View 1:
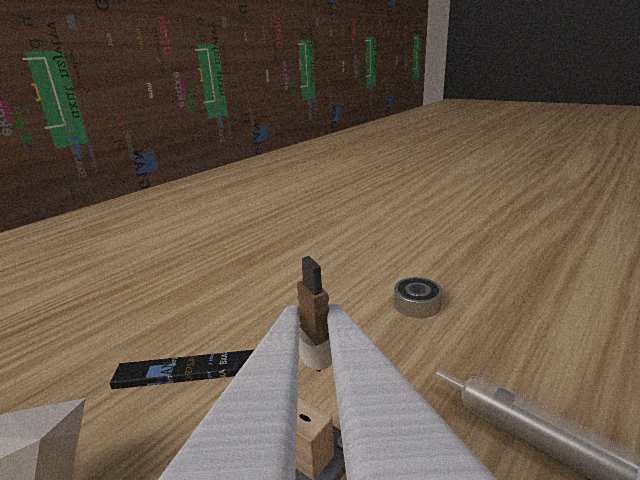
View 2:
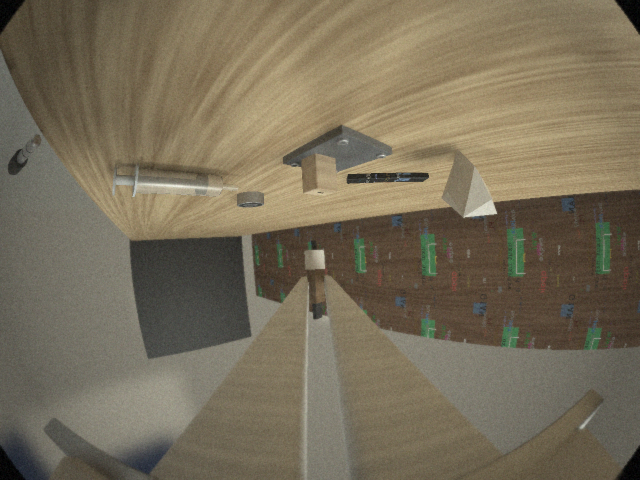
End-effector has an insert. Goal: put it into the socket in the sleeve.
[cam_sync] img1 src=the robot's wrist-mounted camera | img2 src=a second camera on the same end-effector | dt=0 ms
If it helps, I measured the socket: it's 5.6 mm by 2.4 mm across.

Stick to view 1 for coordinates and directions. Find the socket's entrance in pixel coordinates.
(304,417)
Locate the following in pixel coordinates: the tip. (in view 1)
(316,366)
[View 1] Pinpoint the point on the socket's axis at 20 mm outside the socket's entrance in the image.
(301,379)
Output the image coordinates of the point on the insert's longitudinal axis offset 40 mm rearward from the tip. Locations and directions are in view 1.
(311,278)
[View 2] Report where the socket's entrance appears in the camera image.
(320,192)
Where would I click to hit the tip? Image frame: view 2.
(313,240)
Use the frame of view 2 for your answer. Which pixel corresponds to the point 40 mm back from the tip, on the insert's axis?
(317,308)
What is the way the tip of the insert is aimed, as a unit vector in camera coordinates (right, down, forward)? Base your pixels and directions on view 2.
[-0.05, -0.99, 0.13]
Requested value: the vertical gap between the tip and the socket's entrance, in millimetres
29.6 mm
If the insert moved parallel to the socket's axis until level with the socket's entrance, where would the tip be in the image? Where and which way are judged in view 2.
(310,191)
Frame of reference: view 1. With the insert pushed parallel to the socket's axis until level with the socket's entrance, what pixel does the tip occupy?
(320,426)
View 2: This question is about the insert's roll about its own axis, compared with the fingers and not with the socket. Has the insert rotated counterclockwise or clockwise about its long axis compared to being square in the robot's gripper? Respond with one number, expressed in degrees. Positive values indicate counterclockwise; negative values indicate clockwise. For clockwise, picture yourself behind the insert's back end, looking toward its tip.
+30
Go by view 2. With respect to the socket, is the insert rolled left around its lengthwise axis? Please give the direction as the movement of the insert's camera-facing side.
No
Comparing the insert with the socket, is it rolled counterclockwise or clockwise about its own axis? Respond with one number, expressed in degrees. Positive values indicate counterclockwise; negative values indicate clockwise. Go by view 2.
-20
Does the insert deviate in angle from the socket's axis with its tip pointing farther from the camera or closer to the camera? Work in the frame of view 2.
Farther
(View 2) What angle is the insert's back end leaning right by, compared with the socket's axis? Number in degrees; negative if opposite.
-1
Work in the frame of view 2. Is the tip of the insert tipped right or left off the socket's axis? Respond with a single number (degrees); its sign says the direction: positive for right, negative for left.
+1
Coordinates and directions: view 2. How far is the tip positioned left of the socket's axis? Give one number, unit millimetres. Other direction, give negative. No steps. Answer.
+5.8
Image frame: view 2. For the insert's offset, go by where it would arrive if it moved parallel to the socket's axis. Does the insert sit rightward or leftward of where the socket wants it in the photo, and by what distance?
Leftward, 5.8 mm
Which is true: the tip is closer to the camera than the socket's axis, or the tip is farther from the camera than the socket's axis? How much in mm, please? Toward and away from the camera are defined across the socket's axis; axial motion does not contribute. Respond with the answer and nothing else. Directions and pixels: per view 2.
Closer, 4.5 mm
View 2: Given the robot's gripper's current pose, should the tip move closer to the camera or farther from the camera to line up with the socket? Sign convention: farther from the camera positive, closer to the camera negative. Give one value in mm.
+4.5
